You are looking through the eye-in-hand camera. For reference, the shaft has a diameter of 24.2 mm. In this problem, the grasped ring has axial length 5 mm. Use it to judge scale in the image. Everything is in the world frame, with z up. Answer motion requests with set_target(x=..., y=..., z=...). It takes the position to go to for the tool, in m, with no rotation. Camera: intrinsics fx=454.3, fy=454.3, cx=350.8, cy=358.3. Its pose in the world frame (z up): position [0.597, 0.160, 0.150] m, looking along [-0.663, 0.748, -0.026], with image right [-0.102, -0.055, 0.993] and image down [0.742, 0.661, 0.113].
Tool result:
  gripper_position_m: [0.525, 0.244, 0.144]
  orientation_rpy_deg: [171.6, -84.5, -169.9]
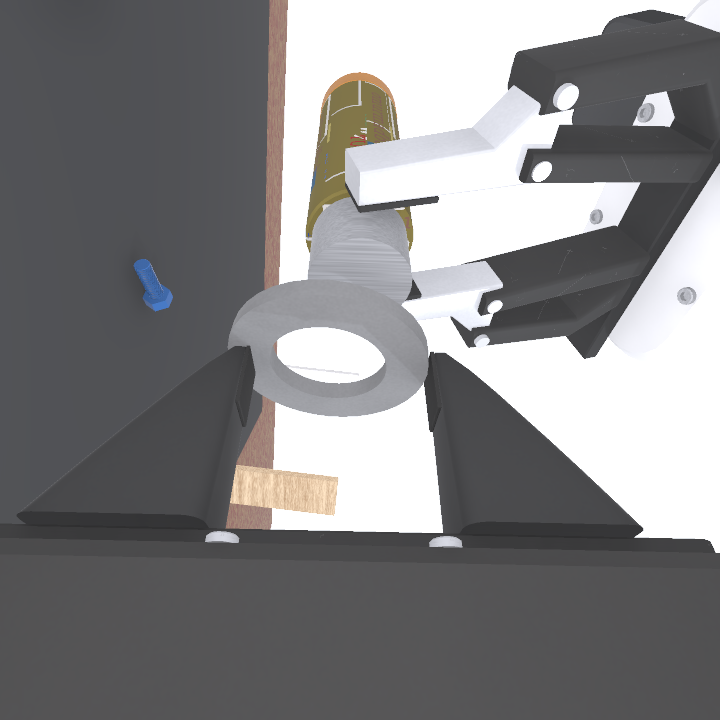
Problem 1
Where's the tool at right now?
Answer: [0.525, 0.244, 0.144]

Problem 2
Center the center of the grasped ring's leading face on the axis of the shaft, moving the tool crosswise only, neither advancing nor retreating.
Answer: set_target(x=0.524, y=0.227, z=0.150)

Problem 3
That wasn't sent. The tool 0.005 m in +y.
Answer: set_target(x=0.525, y=0.249, z=0.144)
